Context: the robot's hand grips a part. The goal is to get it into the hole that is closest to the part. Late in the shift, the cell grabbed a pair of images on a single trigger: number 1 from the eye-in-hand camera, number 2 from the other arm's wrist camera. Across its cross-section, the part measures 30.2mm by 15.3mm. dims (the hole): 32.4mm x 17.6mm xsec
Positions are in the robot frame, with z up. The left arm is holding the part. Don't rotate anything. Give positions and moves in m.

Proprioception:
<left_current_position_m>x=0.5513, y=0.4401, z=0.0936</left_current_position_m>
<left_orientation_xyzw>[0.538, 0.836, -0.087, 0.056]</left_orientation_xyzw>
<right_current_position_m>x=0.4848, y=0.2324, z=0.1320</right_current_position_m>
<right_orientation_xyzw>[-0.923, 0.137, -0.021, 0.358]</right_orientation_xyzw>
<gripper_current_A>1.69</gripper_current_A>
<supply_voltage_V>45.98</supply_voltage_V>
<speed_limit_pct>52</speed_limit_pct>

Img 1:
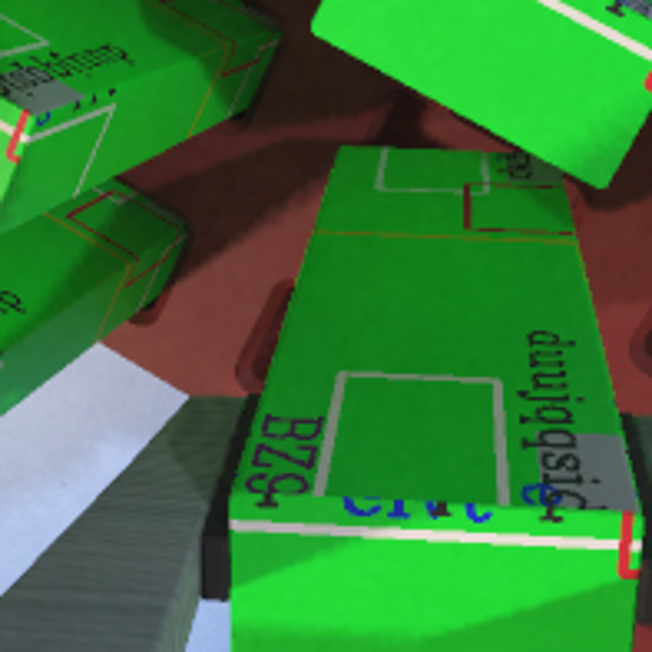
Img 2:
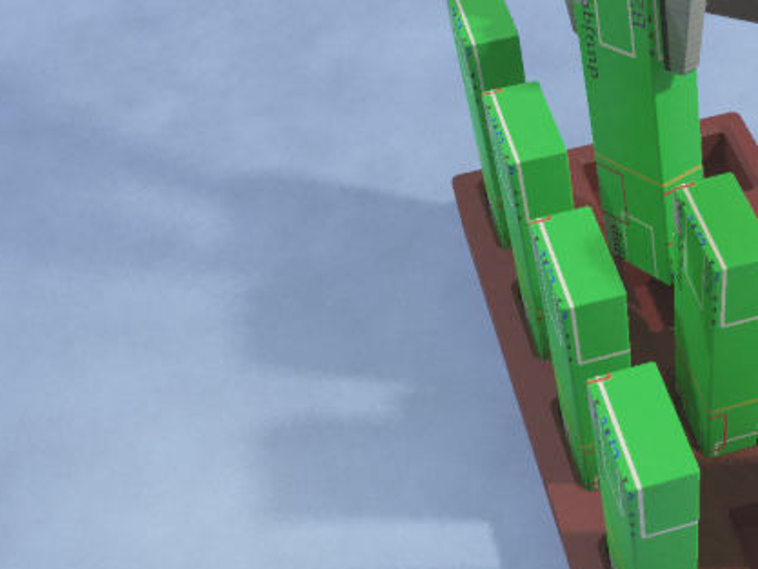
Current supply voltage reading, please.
45.98 V
